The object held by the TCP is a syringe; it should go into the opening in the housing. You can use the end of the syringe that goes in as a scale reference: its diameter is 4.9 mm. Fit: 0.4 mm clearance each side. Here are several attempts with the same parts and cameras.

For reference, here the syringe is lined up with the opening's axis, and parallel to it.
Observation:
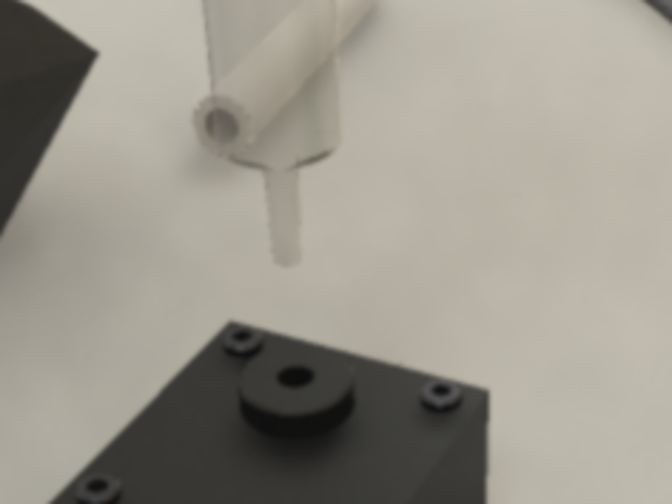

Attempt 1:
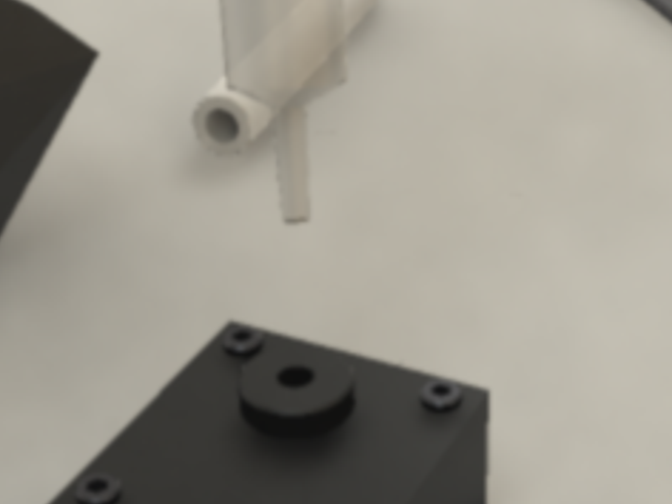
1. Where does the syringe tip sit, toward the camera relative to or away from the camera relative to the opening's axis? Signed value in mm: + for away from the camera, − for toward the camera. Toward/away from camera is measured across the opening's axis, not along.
3
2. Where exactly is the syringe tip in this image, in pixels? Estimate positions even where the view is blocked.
[296, 220]

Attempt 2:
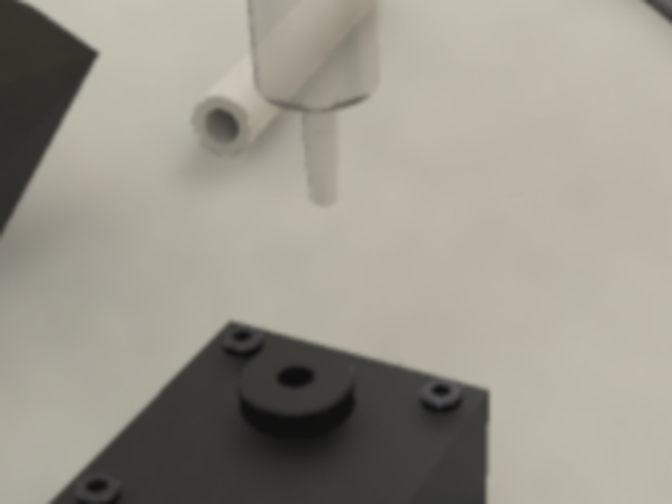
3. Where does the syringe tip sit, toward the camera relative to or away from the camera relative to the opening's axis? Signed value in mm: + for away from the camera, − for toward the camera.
4
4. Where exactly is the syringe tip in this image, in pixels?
[323, 198]

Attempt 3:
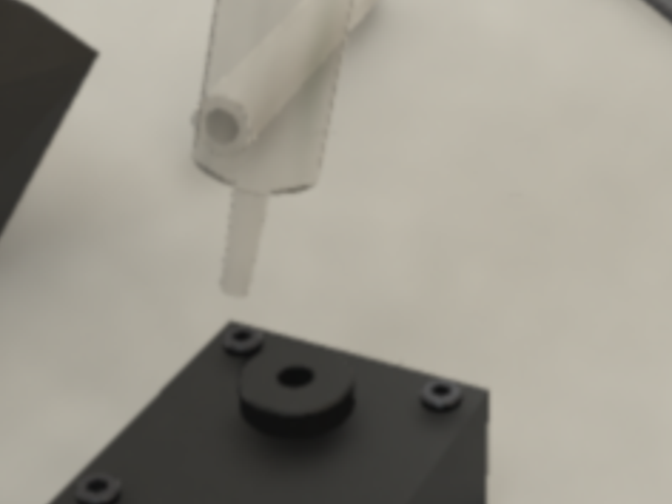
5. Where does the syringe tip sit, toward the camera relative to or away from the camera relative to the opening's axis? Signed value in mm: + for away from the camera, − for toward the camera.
-8
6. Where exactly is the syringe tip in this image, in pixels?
[234, 290]

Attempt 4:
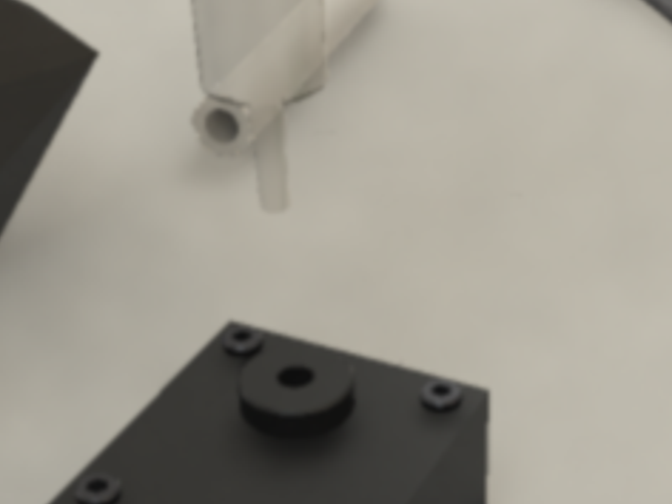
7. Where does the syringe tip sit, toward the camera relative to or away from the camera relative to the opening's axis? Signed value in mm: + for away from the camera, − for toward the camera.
0
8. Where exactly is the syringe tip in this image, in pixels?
[274, 206]

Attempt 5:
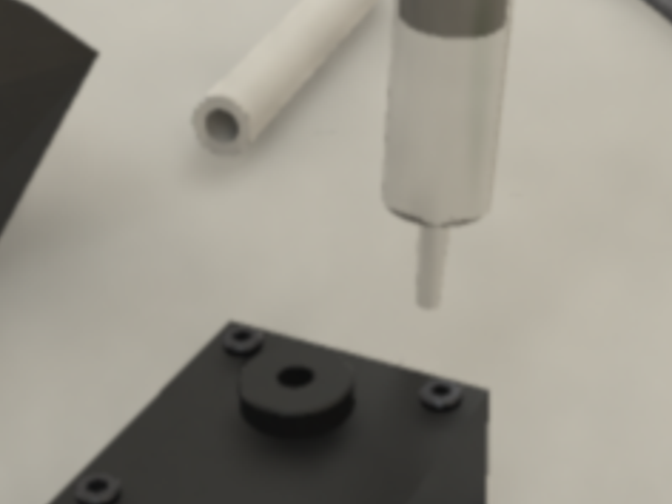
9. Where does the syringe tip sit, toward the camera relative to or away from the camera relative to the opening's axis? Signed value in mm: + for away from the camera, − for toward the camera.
18
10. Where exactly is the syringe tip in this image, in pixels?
[427, 302]

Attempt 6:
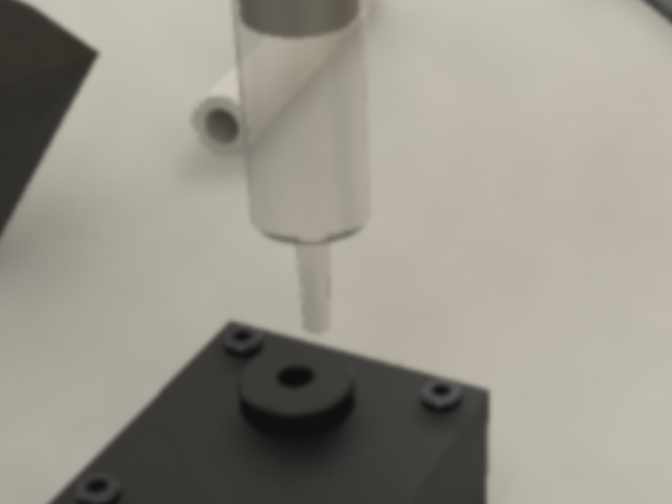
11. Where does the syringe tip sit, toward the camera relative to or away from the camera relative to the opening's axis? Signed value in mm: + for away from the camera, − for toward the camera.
-1
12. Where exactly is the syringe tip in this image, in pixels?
[317, 326]

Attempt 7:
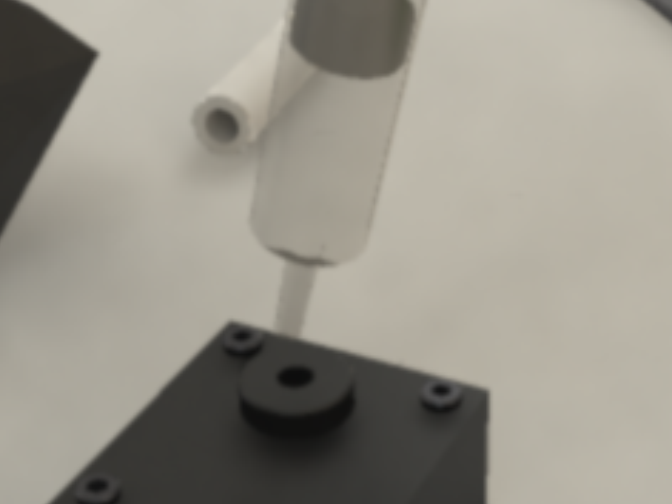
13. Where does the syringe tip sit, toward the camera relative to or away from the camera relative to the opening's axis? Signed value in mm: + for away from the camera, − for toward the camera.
1
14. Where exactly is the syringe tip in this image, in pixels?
[287, 330]
